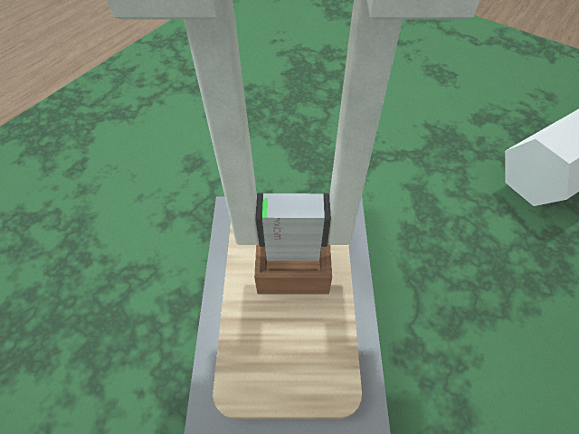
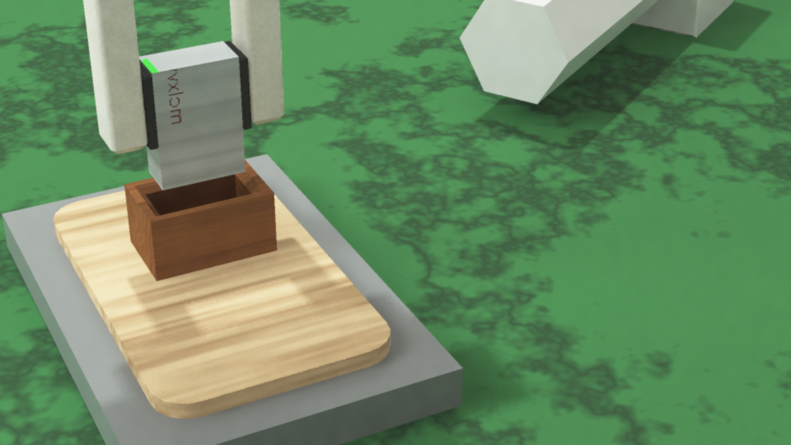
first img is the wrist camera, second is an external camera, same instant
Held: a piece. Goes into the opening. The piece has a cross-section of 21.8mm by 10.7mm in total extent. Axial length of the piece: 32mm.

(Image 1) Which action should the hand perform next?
It's lined up and straight, so slide it straight in.
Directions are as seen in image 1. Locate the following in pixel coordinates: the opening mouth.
x=293, y=254
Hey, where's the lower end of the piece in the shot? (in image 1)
x=293, y=249
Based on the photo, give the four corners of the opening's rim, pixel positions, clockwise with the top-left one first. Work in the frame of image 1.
x=265, y=241, x=321, y=241, x=322, y=268, x=264, y=268
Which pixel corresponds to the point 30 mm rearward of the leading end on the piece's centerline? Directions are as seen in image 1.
x=293, y=207
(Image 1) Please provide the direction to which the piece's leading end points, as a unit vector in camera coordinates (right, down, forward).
[0.00, 0.56, 0.83]
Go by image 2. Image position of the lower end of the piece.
x=197, y=171
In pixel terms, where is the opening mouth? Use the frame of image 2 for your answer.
x=198, y=188
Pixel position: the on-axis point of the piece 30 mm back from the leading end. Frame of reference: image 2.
x=188, y=62
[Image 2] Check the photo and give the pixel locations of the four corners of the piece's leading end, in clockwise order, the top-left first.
x=149, y=172, x=230, y=154, x=245, y=171, x=162, y=190
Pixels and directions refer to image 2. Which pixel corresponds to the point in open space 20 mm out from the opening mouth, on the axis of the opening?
x=193, y=117
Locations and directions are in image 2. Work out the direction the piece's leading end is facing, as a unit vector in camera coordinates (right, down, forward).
[0.00, 0.86, 0.51]
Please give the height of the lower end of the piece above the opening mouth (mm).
5 mm
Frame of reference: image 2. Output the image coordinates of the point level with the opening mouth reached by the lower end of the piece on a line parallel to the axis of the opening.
x=198, y=189
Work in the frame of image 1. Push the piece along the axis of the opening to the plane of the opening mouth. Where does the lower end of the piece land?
x=293, y=255
